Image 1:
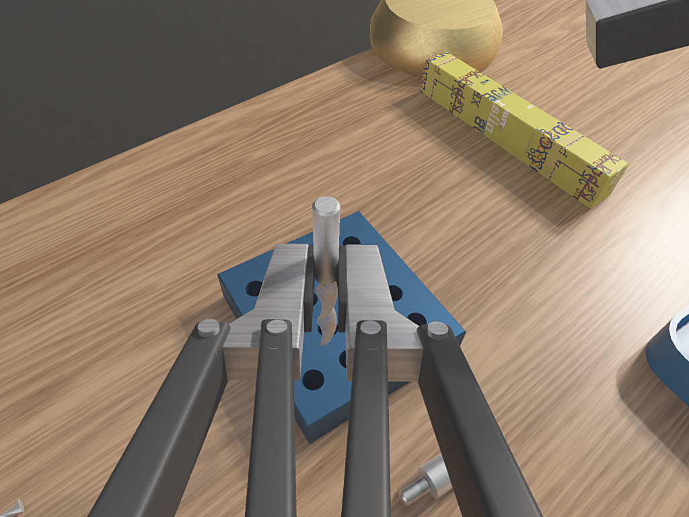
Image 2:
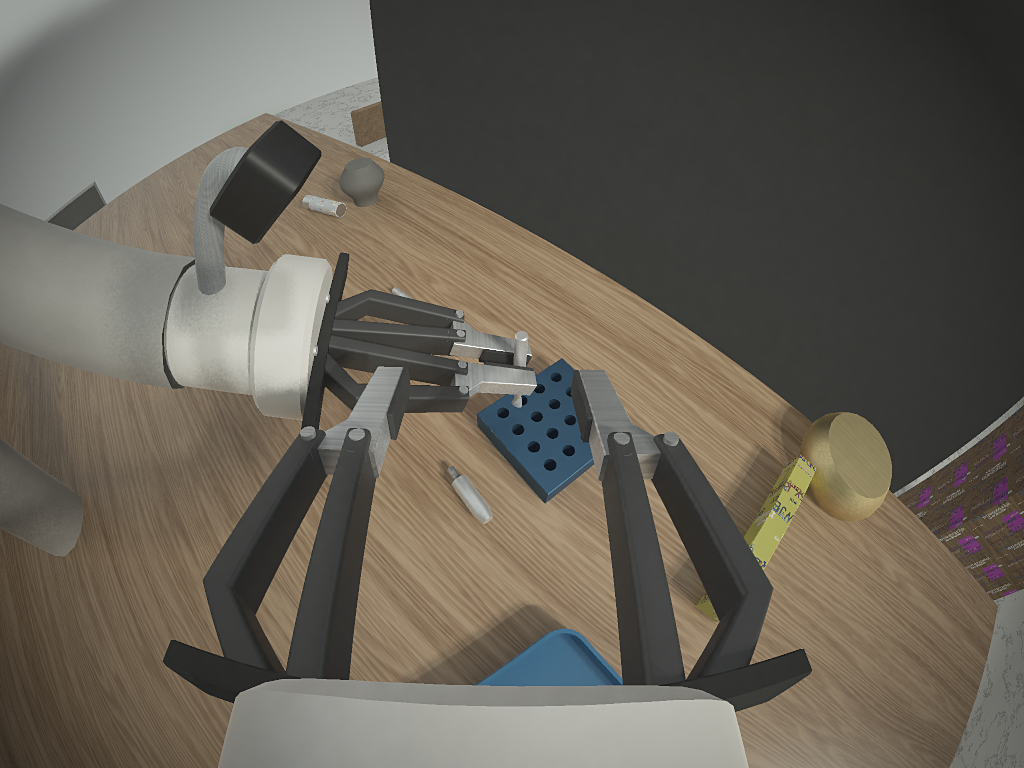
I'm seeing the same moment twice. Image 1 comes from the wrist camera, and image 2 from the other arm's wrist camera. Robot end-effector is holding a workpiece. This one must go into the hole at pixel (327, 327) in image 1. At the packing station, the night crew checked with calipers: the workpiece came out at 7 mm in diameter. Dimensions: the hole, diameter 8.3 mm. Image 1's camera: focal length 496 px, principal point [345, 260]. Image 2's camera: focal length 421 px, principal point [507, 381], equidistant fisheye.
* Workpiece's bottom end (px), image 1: [326, 338]
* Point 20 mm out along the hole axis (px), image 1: [328, 299]
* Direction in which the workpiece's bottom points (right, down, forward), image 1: [-0.03, 0.62, 0.78]
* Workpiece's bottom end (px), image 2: [516, 404]
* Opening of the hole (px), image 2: [536, 416]
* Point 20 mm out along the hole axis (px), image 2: [539, 400]
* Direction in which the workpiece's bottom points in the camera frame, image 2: [-0.02, 0.57, 0.82]
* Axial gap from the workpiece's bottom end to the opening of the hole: 16.8 mm
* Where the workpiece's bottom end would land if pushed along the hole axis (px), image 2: [515, 418]
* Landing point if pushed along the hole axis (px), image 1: [326, 360]
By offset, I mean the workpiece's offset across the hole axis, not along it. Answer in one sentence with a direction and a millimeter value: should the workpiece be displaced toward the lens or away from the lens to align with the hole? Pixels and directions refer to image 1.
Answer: It should be displaced 14.2 mm away from the lens.
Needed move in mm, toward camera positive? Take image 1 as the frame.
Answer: -14.2 mm
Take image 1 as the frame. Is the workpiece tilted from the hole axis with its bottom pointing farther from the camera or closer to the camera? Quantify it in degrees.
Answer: 0°
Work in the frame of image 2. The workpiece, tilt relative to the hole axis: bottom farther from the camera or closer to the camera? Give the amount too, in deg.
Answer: 0°
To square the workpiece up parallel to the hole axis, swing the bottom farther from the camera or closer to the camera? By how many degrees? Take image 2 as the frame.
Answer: 0°
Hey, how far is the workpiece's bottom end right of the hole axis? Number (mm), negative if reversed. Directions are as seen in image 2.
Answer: -13.9
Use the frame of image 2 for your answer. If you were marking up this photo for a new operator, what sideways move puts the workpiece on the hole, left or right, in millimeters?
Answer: Right, 13.9 mm
